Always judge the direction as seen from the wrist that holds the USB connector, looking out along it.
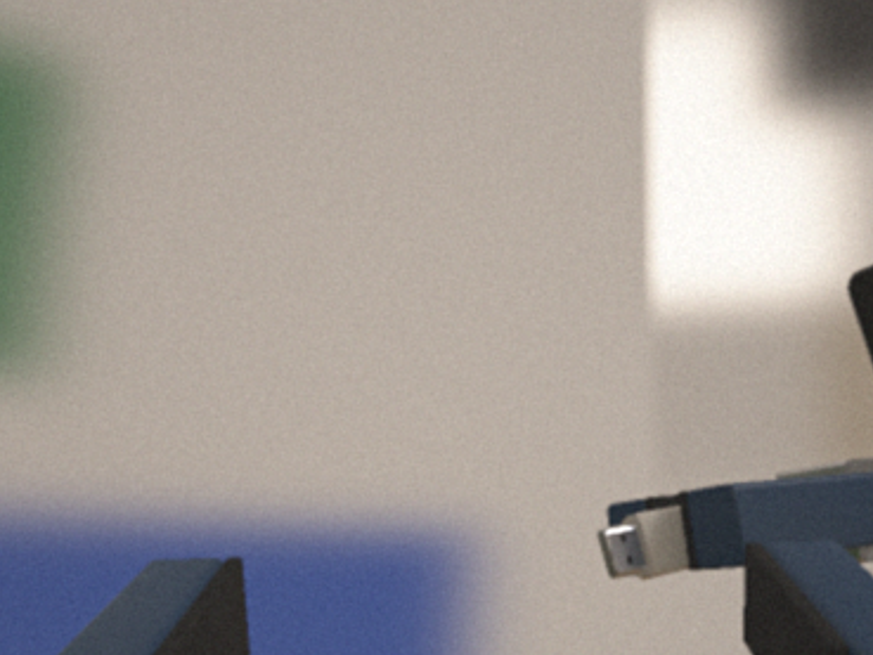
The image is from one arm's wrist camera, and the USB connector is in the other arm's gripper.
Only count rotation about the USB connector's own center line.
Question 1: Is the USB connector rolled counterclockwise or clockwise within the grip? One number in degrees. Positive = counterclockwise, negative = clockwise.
-8
